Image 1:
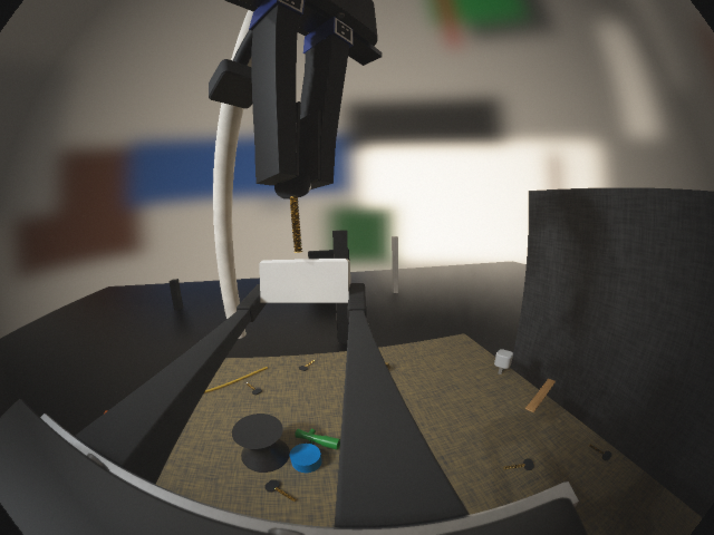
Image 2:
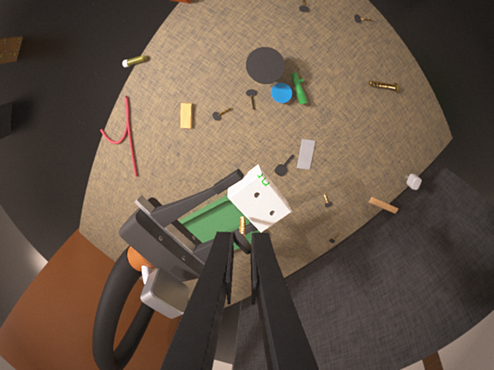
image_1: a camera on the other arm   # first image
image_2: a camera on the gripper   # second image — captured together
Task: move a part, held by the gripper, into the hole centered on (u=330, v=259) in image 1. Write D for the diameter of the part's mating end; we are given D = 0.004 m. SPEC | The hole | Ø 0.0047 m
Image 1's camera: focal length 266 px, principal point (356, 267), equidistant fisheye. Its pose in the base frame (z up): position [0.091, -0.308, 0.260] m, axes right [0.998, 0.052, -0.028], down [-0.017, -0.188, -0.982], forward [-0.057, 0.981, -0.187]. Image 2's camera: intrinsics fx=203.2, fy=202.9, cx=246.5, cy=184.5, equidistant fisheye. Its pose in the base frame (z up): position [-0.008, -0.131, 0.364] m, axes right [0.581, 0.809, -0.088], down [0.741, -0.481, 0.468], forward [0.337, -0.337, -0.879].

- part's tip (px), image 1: (298, 252)
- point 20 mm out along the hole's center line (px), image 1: (330, 220)
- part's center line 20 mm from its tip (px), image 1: (294, 208)
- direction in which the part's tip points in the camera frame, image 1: [0.11, 0.99, 0.00]
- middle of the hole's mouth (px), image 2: (272, 213)
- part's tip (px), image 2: (242, 218)
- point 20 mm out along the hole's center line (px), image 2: (277, 228)
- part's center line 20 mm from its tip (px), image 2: (242, 232)
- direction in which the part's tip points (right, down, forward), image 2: [-0.01, -0.30, 0.95]
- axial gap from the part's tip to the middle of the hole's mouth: 2.9 mm
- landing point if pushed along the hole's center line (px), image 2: (242, 216)
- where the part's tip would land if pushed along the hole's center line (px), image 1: (298, 259)
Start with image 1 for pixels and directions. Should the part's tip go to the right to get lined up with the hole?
yes
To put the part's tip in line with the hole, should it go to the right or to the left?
right
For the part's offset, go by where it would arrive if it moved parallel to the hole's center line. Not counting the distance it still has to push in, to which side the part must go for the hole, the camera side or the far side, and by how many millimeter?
To the far side, 16.7 mm.
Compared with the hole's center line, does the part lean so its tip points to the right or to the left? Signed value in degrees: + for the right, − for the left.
5
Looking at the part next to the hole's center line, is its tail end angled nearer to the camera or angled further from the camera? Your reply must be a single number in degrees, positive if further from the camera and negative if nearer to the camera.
2
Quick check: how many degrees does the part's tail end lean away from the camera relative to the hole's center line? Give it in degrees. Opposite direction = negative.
2
